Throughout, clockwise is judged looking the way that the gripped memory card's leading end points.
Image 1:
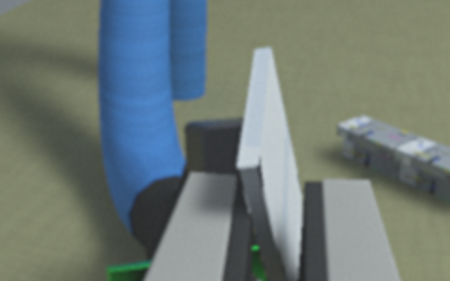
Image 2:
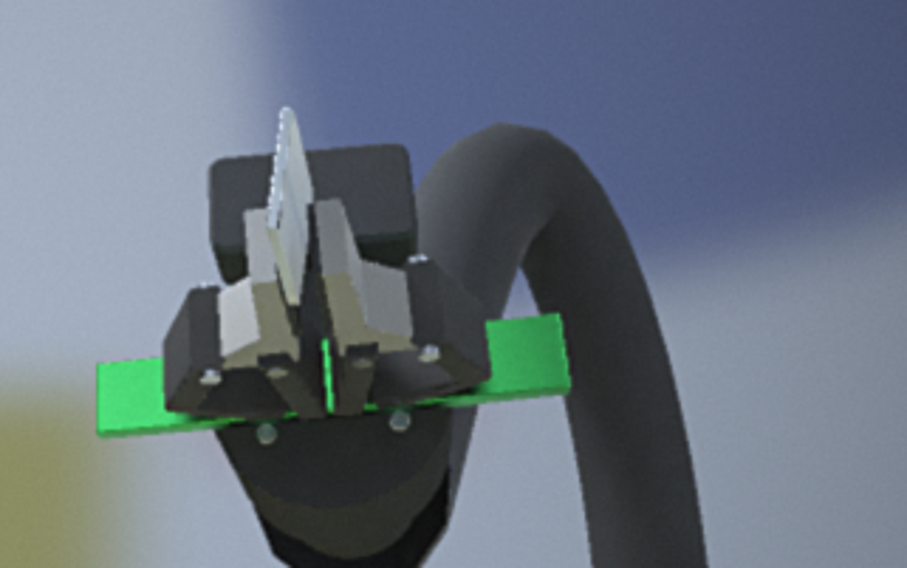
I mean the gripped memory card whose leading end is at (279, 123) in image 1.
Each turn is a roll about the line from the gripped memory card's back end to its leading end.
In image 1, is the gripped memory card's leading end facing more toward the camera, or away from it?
away

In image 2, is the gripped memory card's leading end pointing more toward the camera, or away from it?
toward

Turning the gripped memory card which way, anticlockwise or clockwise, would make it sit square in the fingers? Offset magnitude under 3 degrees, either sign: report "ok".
clockwise

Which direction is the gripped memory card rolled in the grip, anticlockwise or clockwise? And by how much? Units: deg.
anticlockwise, 12.7 degrees
